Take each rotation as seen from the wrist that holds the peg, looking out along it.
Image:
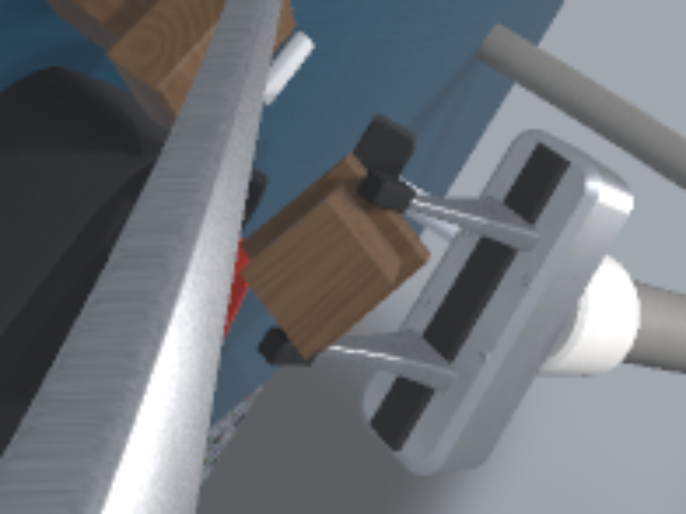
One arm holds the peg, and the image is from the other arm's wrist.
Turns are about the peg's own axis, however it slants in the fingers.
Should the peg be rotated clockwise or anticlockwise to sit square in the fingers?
Clockwise
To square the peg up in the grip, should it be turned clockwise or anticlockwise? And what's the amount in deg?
Clockwise, 19°
